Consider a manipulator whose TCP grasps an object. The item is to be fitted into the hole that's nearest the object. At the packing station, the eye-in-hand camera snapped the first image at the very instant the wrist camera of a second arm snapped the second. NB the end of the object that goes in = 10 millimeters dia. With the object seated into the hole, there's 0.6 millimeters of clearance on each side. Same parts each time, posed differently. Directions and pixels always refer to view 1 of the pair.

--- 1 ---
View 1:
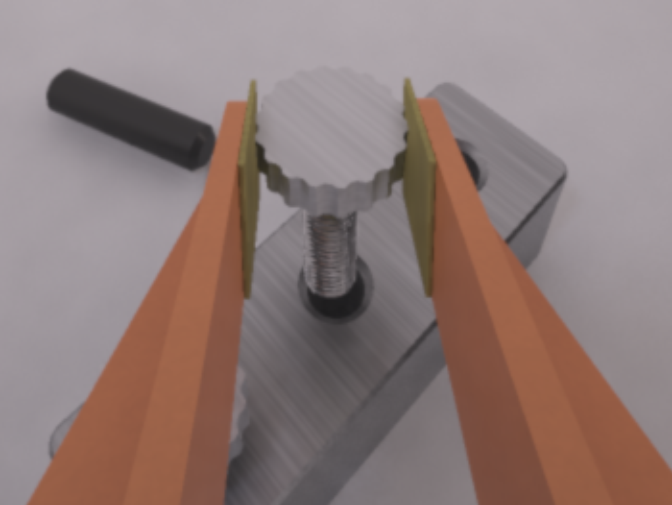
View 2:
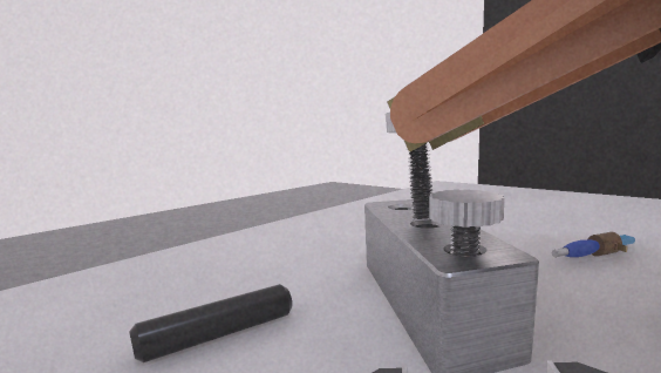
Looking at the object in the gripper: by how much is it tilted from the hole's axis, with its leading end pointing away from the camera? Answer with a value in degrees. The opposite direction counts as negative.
-5
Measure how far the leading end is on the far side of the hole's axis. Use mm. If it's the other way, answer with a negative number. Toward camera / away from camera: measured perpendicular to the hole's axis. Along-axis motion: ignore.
1.1
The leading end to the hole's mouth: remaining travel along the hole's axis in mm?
2.2 mm

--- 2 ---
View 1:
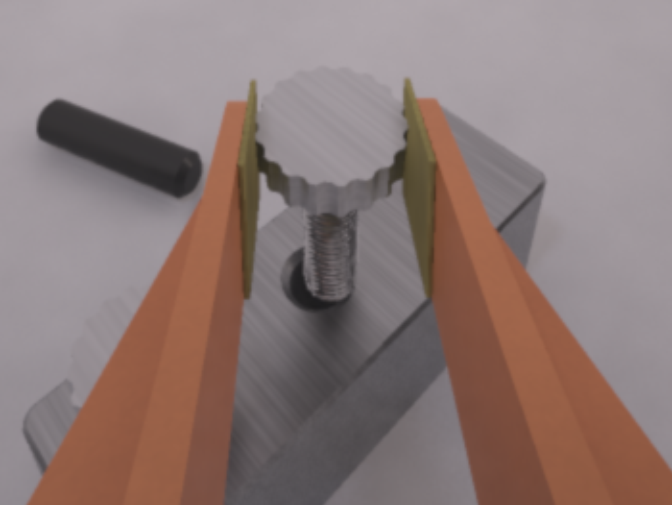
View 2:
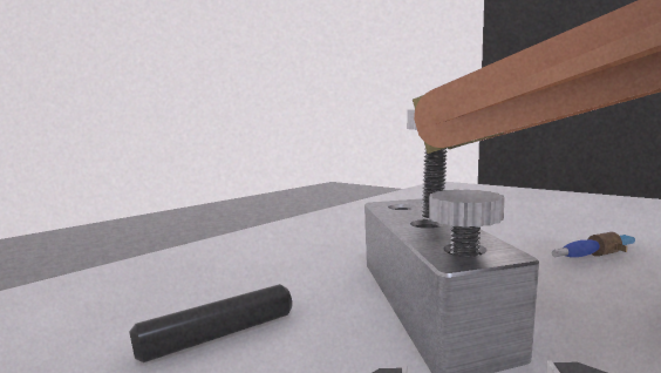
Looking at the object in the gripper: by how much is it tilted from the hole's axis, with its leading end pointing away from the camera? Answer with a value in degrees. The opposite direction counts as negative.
3
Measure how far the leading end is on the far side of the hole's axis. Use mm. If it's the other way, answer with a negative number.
-1.4
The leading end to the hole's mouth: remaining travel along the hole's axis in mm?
2.2 mm

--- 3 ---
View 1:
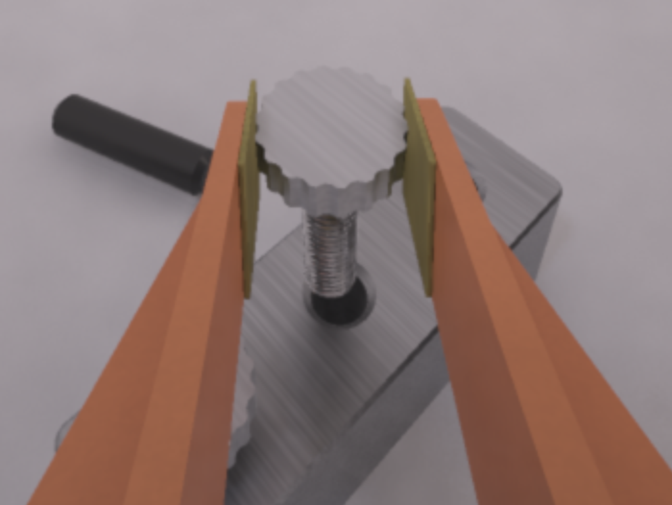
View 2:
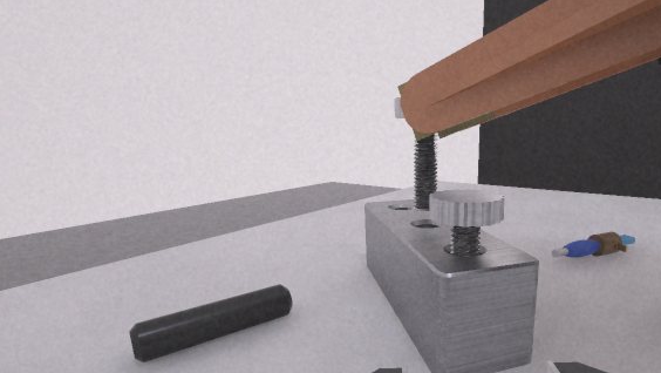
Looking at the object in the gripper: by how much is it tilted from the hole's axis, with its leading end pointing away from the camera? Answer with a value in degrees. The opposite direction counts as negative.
0
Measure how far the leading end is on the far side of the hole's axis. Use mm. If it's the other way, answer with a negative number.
-0.1
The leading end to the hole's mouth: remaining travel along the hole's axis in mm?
6.7 mm
